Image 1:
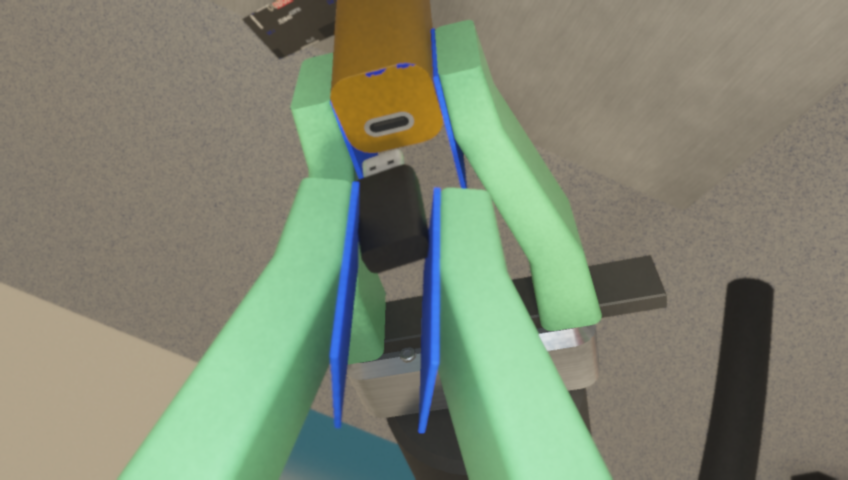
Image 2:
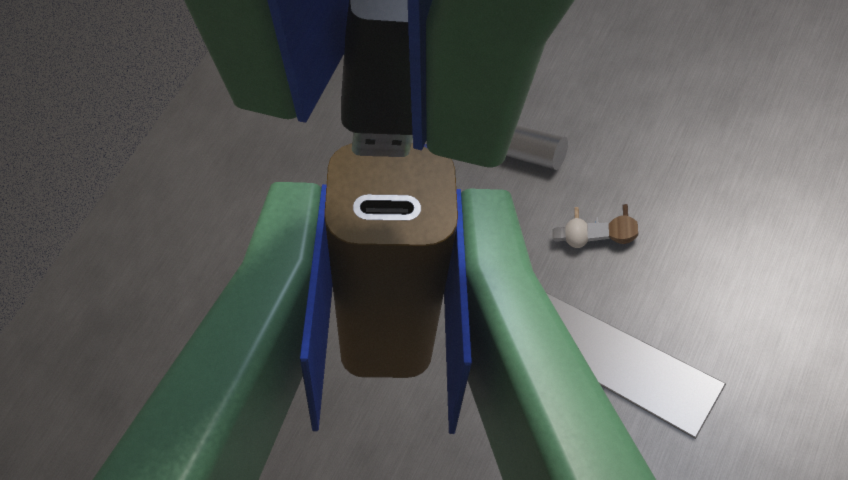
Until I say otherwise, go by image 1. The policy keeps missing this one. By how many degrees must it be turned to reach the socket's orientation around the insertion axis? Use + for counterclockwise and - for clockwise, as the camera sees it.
-3.7°
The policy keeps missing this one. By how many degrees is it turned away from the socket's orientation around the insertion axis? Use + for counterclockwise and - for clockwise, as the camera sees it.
3.7°
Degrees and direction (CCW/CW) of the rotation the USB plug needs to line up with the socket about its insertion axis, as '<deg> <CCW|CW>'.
3.7 CW
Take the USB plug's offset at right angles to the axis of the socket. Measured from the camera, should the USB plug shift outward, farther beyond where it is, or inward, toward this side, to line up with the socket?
Outward
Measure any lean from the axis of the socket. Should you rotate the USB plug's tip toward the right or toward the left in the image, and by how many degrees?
Toward the right, 5.0°
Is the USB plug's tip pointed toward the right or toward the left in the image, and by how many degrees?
Toward the left, 5.0°
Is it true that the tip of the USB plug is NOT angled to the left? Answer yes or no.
no
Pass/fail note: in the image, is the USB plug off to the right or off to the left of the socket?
Off to the left
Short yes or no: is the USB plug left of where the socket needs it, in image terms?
Yes
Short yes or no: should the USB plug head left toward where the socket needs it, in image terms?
No
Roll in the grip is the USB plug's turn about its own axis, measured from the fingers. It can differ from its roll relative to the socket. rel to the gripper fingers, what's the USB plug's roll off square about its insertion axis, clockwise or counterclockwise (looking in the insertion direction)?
counterclockwise
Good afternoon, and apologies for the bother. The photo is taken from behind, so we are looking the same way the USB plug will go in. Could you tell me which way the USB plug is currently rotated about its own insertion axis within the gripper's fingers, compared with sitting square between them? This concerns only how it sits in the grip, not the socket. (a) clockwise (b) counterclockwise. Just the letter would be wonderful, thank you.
b
